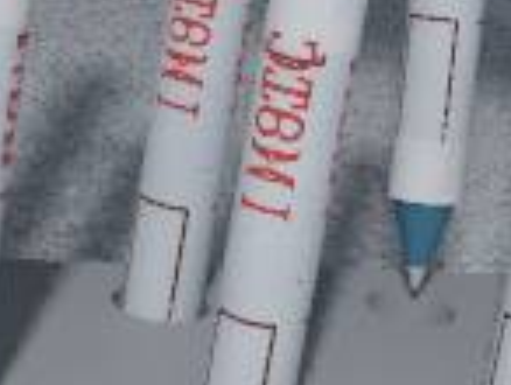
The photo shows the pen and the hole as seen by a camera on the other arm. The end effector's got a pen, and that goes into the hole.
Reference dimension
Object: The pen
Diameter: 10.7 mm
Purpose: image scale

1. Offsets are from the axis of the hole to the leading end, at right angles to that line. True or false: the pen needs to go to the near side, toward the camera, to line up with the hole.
True
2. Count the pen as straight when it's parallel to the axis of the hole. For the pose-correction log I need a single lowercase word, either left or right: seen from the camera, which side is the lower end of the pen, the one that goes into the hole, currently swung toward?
right
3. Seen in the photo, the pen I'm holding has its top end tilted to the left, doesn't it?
Yes
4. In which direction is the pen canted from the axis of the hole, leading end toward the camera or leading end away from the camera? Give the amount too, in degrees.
toward, 8.7°
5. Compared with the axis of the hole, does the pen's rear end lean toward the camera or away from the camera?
away
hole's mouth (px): (410,307)
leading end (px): (414,287)
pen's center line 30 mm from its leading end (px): (437,80)
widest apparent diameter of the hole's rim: 91 px
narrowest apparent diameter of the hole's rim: 33 px
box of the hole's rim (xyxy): [365, 289, 455, 326]
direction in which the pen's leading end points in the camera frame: [-0.11, 0.99, 0.08]
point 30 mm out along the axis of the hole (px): (450,107)
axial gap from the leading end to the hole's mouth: 0.20 cm
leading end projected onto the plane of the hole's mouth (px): (412,300)
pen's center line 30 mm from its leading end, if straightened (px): (454,89)
